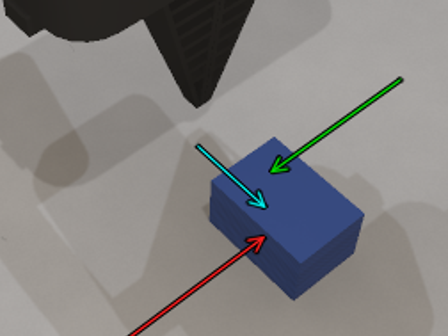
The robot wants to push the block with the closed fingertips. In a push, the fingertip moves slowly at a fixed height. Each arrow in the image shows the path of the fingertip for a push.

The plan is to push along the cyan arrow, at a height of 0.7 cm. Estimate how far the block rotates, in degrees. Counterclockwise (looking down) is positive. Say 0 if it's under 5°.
0
